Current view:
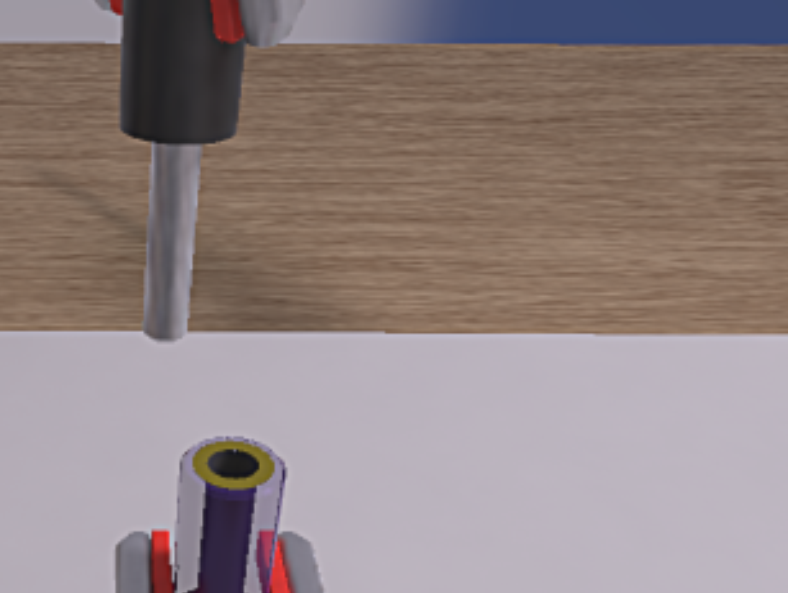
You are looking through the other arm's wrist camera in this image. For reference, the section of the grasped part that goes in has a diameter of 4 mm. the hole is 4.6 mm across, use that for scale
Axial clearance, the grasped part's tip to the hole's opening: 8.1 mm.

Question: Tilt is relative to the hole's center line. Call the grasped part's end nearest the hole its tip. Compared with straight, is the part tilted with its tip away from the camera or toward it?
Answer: It's tilted with its tip toward the camera.
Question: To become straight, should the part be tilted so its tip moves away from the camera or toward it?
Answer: It should be tilted so its tip moves away from the camera.
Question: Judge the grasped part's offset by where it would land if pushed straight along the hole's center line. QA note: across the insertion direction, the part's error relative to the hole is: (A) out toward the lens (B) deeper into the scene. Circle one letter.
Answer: B
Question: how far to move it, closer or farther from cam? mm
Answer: closer, 7.9 mm
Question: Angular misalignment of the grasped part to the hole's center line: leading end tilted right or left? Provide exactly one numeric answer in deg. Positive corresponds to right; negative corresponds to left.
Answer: -1
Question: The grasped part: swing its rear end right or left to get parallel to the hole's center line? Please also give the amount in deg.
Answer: left, 1°
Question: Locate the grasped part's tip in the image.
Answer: (164, 336)
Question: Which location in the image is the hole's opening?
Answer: (233, 464)
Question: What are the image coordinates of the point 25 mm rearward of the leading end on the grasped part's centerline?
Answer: (184, 28)
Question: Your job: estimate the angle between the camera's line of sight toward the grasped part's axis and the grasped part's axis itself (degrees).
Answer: 64°
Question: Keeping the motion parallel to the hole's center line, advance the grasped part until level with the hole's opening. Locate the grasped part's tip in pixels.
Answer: (161, 412)
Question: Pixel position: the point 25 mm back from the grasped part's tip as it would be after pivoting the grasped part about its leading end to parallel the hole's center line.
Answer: (177, 30)
